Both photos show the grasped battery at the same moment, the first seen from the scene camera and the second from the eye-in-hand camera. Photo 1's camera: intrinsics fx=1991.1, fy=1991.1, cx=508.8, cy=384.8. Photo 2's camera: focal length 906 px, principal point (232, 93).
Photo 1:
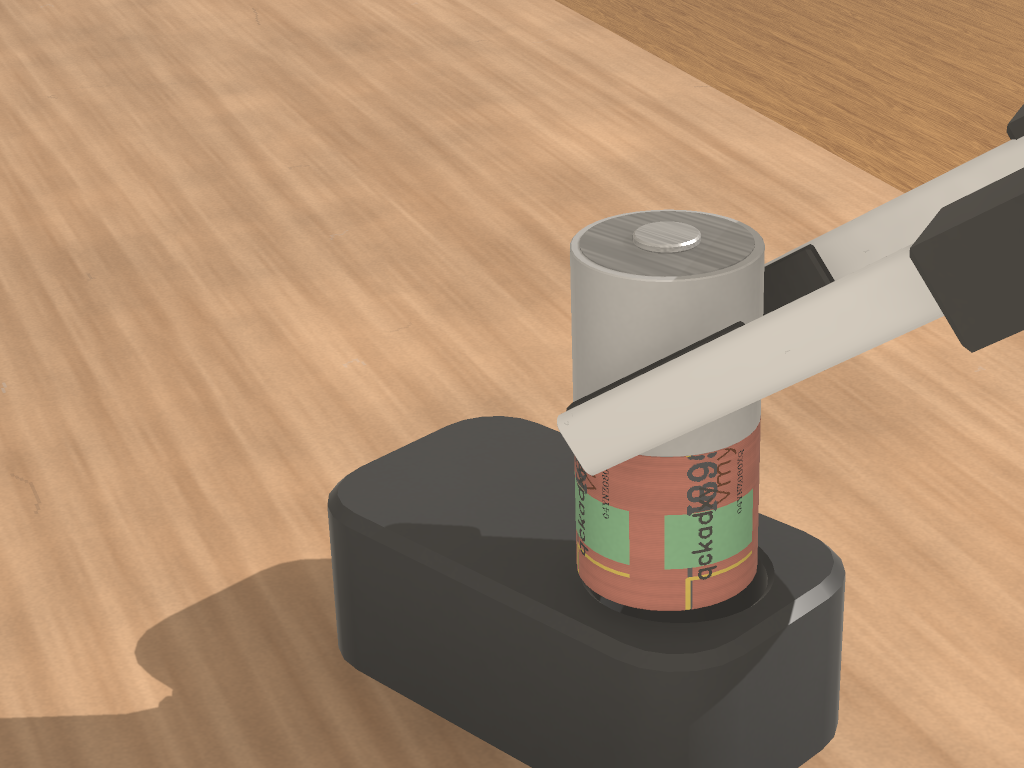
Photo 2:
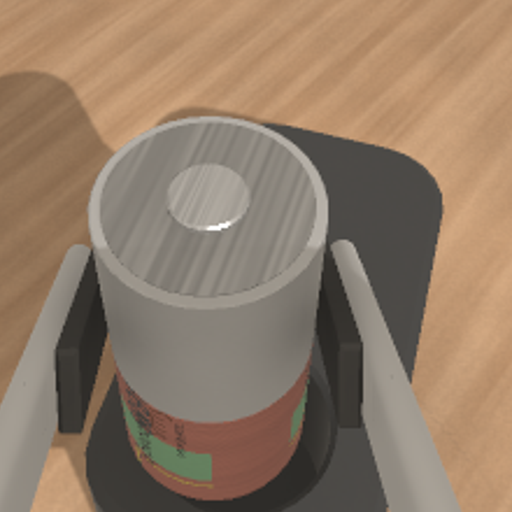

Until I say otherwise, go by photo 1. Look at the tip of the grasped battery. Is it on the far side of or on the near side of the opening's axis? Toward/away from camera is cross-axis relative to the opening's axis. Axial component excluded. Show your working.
Photo 1: tip at (666, 565), opening at (676, 570)
Photo 2: tip at (214, 410), opening at (241, 419)
Let g be the gap along the axis, d the offset away from photo 1's camera, and s the offset to the right in photo 1
s ≈ -1.5 mm
In photo 1 it looks 0.8 mm out along the axis: 0.86 g + 0.51 d = 0.8
In photo 2 it looks -4.0 mm across the axis (right is positive): 0.91 d + 0.4 s = -4.0
Solving: g = 3.1 mm, d = -3.7 mm
=> near side
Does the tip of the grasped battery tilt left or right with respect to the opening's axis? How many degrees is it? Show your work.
Tip at (666, 565)
50 mm back along its center line: (666, 241)
If it were straight, that would be at (668, 242)
The difference has a component of 1.5 px left
At about 7.51 px/mm, that's 1.5 / 7.51 = 0.2 mm
Its rear end leans asin(0.2 / 50) = 0° that way
=> 0°
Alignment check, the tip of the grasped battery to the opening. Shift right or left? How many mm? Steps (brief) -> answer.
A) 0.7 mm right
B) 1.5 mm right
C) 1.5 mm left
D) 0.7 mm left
Tip at (666, 565), opening at (676, 570)
Gap along the axis ≈ 3.1 mm
Pushed straight in, it lands at (666, 583)
Its miss has a component of 10.2 px left
Scale that way ≈ 6.88 px/mm
Offset = 10.2 / 6.88 = 1.5 mm
=> B
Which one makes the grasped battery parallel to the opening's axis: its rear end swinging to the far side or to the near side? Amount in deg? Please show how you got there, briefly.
If it were straight, the grasped battery would be seen about 59° from end-on
It's seen about 59° from end-on
Its rear end leans 59 - 59 = 0°
=> 0°
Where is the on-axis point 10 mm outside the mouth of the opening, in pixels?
(677, 511)
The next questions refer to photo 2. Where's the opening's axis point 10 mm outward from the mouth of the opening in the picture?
(242, 388)
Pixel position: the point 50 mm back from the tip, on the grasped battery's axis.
(208, 201)
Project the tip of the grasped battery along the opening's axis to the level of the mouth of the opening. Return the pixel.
(215, 420)
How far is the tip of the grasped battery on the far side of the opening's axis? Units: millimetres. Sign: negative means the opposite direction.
0.0
